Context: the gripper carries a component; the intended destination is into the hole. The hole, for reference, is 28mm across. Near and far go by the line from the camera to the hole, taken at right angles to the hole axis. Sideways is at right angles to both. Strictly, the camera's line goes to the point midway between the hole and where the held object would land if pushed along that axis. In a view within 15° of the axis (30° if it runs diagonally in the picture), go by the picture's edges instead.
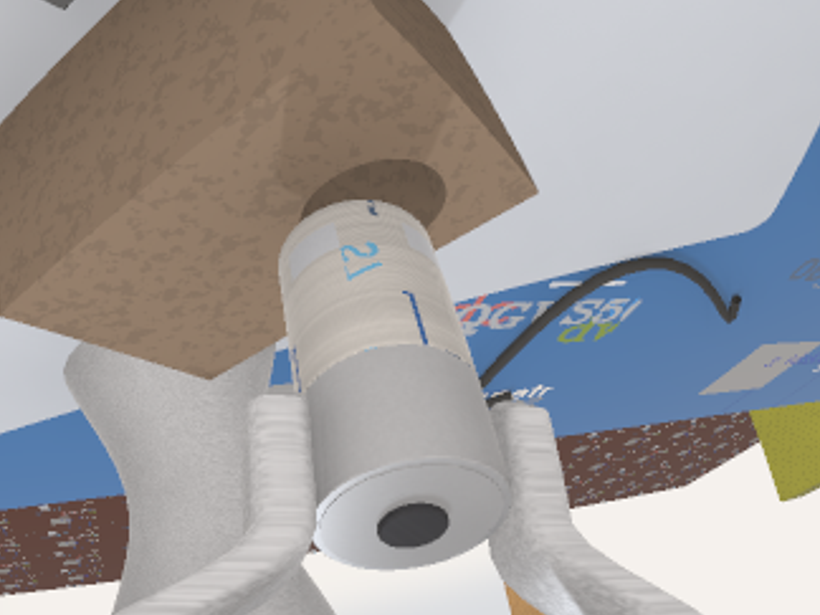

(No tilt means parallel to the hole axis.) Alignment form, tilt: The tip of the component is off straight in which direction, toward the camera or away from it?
The tip is off straight by 18° away from the camera.

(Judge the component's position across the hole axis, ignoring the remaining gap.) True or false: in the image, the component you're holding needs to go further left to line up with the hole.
False

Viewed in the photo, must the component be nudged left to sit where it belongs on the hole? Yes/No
No

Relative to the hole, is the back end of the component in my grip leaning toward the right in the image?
No

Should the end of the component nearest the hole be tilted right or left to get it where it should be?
left

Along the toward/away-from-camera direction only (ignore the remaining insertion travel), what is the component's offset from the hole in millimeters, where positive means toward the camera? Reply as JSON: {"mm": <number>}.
{"mm": 7}

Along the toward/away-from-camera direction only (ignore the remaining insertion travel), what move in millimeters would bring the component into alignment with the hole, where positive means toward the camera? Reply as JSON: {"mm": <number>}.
{"mm": -7}

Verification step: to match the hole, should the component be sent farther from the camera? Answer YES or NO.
YES
